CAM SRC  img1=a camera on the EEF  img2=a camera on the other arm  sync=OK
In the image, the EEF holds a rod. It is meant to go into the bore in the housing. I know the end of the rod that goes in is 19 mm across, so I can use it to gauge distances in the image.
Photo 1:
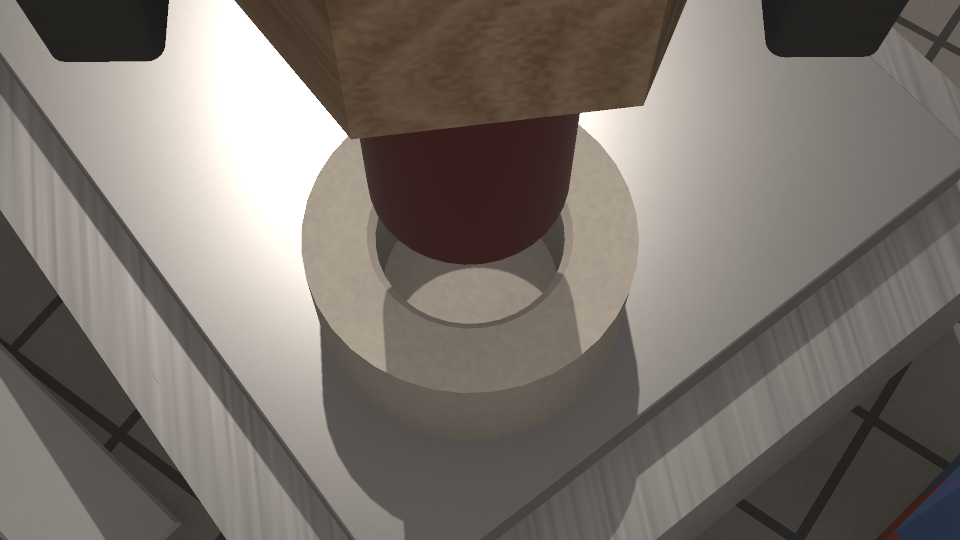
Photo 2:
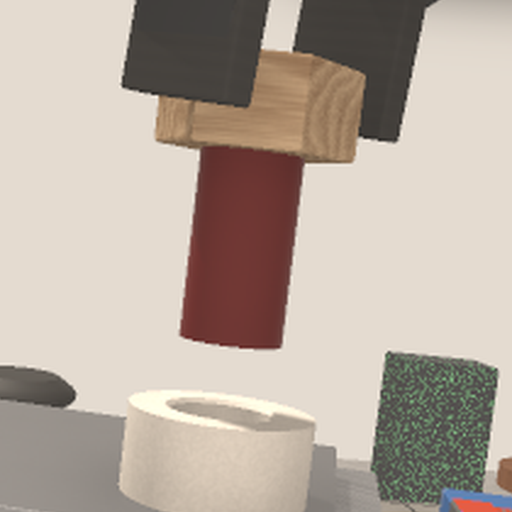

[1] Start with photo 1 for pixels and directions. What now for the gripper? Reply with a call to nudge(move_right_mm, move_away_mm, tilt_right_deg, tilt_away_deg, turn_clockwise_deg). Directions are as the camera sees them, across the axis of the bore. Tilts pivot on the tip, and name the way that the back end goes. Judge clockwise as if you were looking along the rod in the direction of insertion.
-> nudge(0.1, 0.1, 0, 0, 0)
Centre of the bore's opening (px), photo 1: [470, 232]
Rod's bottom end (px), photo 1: [468, 172]
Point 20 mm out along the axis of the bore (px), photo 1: [469, 132]
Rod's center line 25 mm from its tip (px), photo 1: [466, 10]
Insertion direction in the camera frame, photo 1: [0.00, 0.41, 0.91]
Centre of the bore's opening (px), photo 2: [222, 409]
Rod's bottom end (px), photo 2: [230, 340]
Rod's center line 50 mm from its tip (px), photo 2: [263, 66]
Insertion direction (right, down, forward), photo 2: [-0.12, 0.99, 0.07]
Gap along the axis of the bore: 0.0129 m
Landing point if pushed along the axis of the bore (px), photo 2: [222, 409]
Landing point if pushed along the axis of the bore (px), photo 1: [469, 233]
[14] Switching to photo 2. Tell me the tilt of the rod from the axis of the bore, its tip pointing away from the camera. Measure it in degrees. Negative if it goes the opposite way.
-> 0
